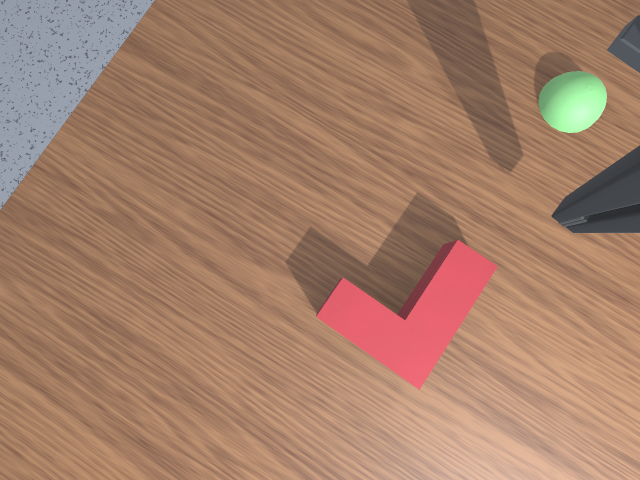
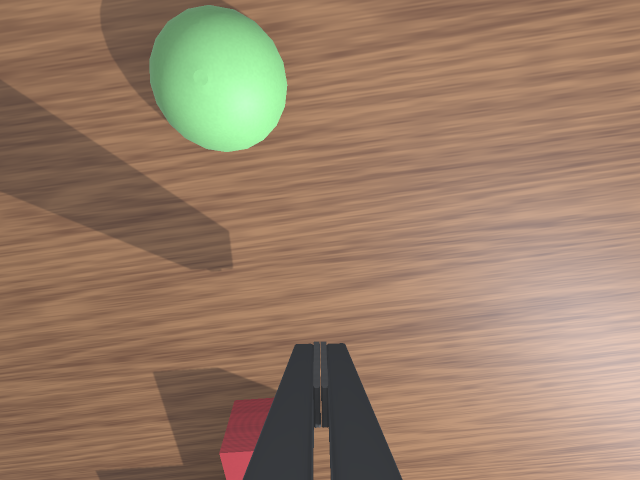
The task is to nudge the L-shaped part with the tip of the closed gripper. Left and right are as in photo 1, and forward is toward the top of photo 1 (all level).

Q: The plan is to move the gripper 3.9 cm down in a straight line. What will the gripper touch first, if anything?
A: The table
